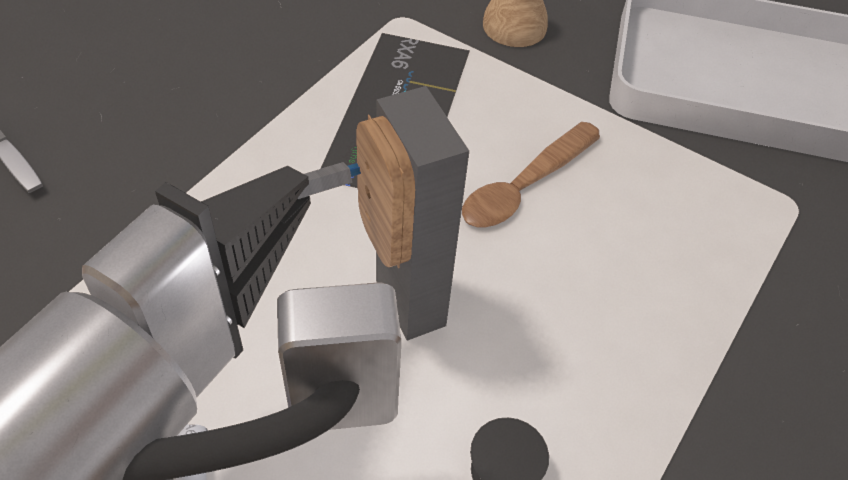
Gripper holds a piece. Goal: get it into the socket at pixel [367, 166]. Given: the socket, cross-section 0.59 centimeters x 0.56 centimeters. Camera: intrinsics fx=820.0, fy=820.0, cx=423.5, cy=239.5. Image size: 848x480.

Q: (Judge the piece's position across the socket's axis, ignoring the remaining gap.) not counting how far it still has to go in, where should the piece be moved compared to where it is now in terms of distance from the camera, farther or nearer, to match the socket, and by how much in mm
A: nearer, 6.2 mm
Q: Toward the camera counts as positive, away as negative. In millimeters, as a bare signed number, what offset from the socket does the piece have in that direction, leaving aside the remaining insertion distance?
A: -6.2
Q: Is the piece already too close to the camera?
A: No
